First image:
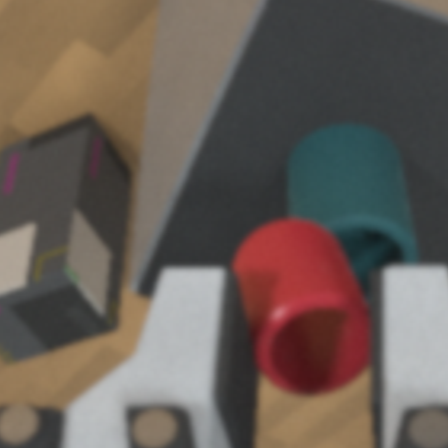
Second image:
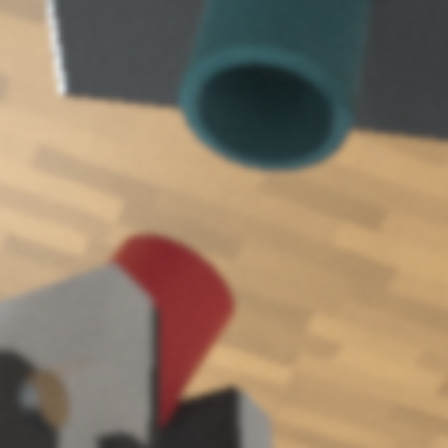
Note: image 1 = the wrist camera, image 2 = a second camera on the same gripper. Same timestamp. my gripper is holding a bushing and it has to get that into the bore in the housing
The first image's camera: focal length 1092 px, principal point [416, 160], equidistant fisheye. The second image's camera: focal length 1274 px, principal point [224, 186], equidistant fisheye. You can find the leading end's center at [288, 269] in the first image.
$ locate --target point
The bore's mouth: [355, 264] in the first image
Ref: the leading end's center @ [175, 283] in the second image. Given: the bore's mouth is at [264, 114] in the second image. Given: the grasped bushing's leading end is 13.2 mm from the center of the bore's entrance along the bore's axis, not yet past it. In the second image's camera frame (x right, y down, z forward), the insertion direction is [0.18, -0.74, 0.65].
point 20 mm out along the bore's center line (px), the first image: [368, 364]
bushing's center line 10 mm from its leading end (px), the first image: [303, 308]
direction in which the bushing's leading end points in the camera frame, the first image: [-0.28, -0.41, 0.87]
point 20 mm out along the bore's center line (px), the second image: [232, 256]
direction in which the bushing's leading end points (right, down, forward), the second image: [0.46, -0.64, 0.61]
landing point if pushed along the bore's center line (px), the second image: [198, 195]
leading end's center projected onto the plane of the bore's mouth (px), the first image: [284, 203]

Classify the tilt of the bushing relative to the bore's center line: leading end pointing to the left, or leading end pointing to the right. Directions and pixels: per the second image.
right

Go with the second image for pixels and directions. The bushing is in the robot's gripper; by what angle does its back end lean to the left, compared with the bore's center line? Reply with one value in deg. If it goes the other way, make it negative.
17

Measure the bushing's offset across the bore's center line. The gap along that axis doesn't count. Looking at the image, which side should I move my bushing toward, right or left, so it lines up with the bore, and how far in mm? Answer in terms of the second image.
Right, 5.2 mm

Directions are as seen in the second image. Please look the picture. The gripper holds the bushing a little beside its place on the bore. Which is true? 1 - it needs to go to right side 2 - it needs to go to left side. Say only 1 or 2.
1

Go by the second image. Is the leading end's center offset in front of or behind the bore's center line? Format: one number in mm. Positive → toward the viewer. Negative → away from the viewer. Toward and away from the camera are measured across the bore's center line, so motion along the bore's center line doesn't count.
-15.9

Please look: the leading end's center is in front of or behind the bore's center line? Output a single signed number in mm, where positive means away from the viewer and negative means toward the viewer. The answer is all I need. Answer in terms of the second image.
15.9

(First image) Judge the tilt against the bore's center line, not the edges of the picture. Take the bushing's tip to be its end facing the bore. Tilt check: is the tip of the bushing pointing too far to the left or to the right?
left

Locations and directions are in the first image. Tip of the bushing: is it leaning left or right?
Left.
